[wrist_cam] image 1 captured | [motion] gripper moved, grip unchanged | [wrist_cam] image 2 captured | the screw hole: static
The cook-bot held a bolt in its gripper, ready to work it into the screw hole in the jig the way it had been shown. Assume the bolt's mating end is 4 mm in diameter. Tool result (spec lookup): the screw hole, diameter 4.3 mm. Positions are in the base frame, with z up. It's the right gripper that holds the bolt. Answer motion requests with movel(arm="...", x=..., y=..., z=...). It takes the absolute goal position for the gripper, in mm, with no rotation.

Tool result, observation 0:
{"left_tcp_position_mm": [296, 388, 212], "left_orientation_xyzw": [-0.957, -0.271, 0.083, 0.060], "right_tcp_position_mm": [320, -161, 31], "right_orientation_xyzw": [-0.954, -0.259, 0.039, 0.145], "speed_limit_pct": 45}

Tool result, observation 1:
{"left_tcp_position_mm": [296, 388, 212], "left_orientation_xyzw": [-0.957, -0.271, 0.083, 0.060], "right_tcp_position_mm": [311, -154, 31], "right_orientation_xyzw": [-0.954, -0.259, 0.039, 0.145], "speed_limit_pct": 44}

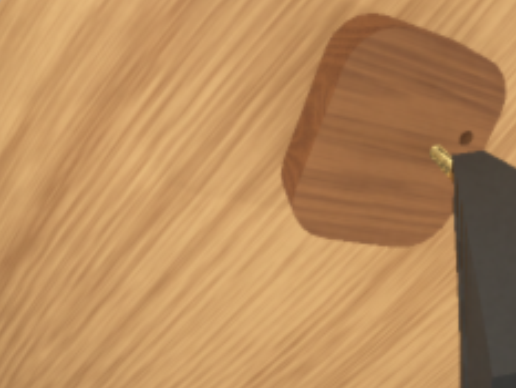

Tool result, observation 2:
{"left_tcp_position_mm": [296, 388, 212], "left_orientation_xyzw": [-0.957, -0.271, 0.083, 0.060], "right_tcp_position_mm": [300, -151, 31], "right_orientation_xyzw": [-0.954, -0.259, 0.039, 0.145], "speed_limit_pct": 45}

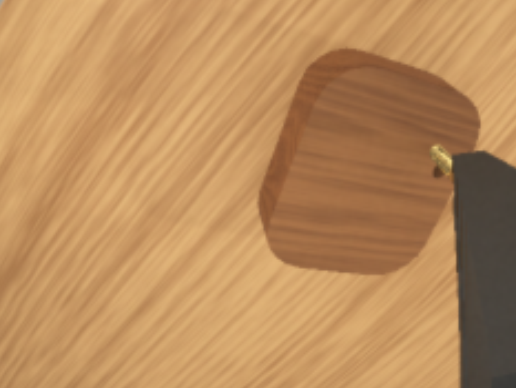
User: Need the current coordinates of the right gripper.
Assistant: [300, -151, 31]

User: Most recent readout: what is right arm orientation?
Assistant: [-0.954, -0.259, 0.039, 0.145]

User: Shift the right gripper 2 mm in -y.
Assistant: movel(arm="right", x=300, y=-153, z=31)
